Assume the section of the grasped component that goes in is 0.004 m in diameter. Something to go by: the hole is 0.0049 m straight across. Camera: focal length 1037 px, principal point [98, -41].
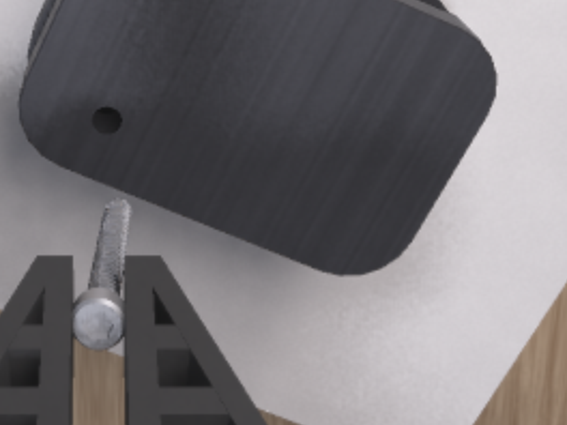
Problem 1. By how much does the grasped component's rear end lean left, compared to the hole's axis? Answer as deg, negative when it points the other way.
5
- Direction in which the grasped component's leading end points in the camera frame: [0.09, -0.15, 0.99]
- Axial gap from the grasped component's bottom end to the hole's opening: 24.6 mm
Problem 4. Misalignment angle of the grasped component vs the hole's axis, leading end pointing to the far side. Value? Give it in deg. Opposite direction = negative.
8
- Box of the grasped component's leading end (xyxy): [104, 198, 131, 224]
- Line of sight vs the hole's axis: 25°
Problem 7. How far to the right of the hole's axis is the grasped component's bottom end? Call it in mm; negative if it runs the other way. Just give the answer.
1.4
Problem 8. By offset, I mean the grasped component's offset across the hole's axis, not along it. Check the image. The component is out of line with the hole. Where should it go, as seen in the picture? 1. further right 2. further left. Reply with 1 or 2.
2
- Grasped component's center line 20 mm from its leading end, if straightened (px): [120, 295]
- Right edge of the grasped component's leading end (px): [131, 211]
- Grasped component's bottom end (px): [117, 211]
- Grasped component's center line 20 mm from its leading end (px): [106, 274]
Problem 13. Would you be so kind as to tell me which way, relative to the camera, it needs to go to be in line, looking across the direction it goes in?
Toward the camera
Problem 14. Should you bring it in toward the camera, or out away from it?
In toward the camera
